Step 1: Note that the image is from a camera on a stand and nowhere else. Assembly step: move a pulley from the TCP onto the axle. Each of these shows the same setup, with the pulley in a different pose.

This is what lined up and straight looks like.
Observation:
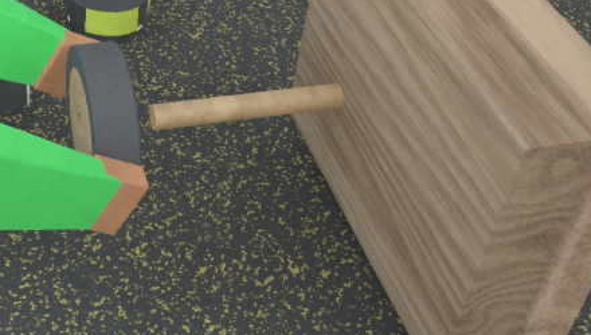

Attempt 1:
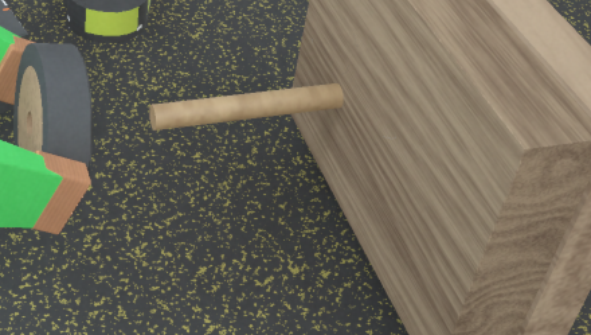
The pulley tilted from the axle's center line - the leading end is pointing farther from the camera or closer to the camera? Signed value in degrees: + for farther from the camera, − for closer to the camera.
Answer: 6
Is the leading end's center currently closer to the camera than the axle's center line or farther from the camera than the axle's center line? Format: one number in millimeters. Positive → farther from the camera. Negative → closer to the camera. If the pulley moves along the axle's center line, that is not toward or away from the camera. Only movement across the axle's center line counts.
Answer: 2
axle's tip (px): (152, 117)

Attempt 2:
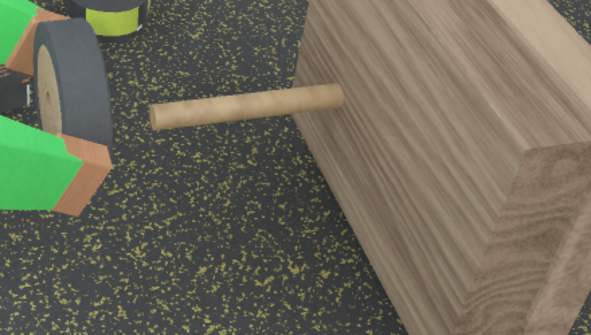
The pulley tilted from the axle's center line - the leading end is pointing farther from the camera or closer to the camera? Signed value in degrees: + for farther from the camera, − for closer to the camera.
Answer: 2
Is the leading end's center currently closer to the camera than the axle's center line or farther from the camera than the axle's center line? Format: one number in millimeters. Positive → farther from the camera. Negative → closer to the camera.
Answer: -7
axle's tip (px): (152, 117)

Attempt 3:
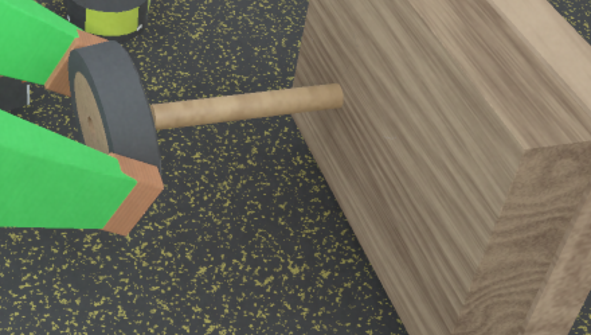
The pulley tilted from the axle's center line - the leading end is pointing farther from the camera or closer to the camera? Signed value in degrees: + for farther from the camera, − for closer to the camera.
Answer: 1
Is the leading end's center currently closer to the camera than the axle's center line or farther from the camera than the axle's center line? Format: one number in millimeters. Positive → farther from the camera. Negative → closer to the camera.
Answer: -4
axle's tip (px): (152, 117)

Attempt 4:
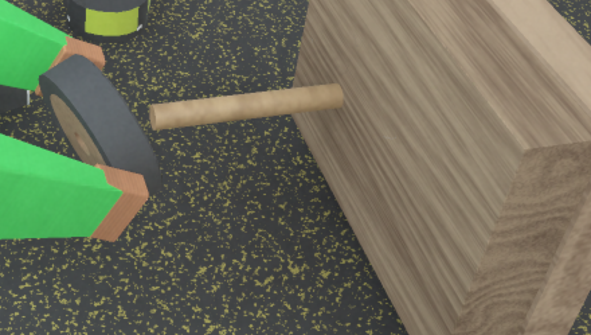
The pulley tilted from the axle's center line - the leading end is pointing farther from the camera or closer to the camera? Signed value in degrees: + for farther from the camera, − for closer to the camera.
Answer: 2
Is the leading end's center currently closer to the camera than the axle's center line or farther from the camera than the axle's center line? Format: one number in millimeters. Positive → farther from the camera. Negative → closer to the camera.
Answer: 4
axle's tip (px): (152, 117)

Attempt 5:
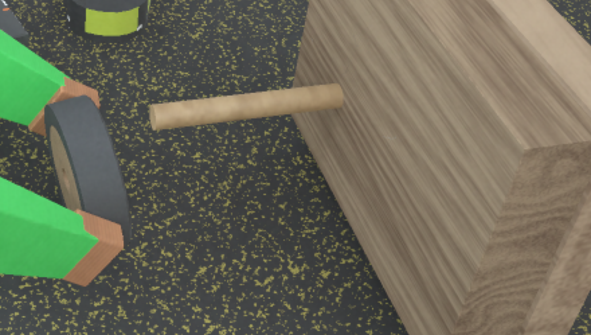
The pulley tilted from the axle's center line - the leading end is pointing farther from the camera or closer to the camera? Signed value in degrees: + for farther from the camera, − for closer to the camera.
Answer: 0
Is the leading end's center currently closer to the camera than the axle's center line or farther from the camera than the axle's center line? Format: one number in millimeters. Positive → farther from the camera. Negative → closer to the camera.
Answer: 13
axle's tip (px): (152, 117)

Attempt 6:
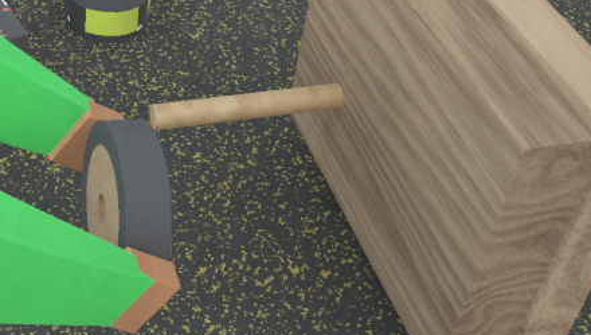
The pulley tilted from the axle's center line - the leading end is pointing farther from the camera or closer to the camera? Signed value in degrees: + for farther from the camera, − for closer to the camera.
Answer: 5
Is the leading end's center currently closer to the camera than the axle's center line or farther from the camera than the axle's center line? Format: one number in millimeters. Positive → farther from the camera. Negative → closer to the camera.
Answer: -17
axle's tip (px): (152, 117)
